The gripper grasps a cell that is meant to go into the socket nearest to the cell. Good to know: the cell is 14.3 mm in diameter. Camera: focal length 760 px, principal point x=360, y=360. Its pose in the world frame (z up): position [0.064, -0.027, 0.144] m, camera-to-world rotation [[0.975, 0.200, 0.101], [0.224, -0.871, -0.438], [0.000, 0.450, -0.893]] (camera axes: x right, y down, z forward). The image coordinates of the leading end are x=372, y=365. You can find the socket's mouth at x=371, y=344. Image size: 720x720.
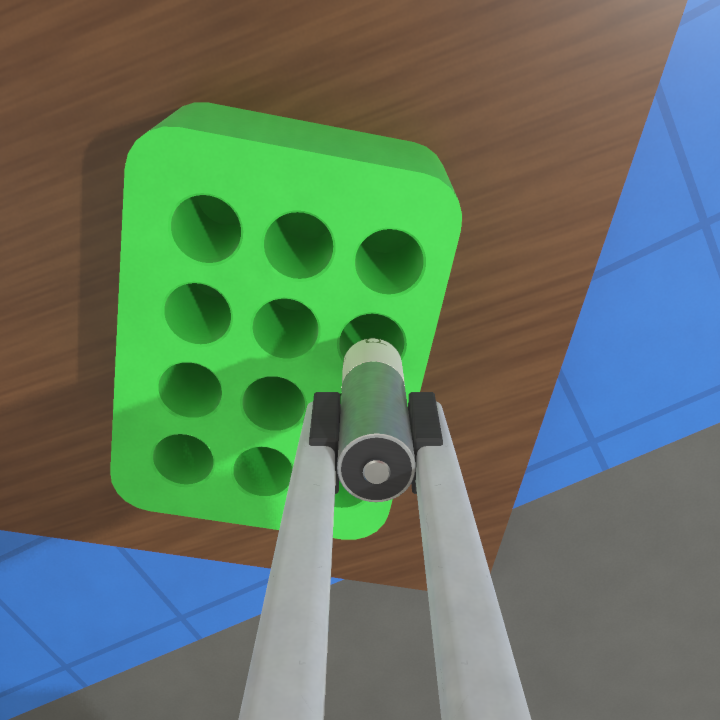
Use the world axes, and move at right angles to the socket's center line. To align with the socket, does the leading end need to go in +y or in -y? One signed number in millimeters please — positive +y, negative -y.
2
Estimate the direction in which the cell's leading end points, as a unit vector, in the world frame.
[0.02, -0.08, -1.00]
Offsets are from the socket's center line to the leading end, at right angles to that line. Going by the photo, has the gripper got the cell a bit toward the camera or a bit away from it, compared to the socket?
A bit away from the camera, 3 mm.
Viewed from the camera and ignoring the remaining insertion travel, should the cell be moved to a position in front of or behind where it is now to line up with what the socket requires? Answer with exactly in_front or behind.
in_front
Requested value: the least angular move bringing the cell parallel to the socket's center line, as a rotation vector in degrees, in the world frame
[5, 1, 0]
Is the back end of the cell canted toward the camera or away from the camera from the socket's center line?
Toward
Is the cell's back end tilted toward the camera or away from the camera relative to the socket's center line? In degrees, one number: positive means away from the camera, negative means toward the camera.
-5
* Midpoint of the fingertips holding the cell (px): x=374, y=417
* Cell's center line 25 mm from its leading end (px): x=374, y=410
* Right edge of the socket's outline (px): x=404, y=343
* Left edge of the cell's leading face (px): x=343, y=366
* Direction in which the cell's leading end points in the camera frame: [0.00, -0.37, 0.93]
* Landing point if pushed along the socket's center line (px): x=372, y=353
